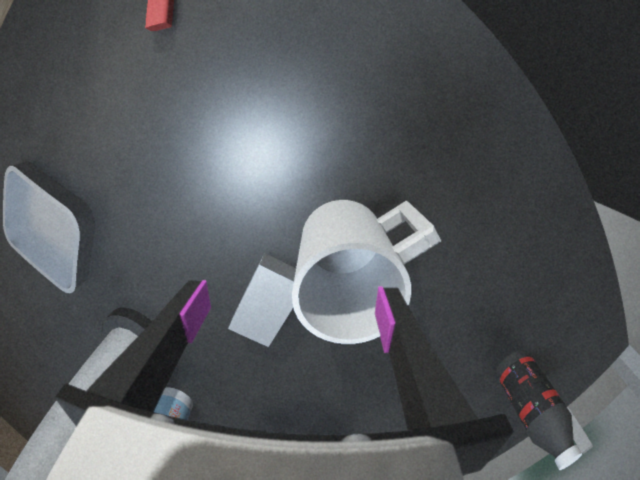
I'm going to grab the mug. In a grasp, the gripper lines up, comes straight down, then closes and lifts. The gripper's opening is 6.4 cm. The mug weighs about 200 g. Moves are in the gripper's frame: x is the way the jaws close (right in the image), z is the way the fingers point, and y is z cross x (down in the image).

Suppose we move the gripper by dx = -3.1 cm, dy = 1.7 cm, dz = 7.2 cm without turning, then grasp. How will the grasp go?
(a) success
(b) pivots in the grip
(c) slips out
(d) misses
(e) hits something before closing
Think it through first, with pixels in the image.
Open fingertips: [206, 255] and [304, 258]
Their height above the table: 7.5 cm
Way in: a finger hits the mug at [303, 277].
Answer: e

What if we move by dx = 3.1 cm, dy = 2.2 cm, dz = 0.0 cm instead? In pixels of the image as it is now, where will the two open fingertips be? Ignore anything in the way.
[289, 343] and [438, 341]

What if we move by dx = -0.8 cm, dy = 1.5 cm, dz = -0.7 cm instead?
[191, 332] and [353, 342]

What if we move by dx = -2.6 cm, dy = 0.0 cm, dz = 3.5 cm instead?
[185, 254] and [309, 258]

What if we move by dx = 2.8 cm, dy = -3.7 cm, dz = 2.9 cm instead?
[287, 185] and [435, 191]

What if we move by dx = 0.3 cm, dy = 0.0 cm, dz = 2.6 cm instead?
[234, 265] and [374, 269]

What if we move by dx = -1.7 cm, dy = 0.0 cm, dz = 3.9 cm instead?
[204, 251] and [329, 255]

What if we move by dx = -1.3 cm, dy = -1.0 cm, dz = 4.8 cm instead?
[214, 228] and [336, 231]

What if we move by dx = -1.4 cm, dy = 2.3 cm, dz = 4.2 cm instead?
[217, 288] and [333, 292]
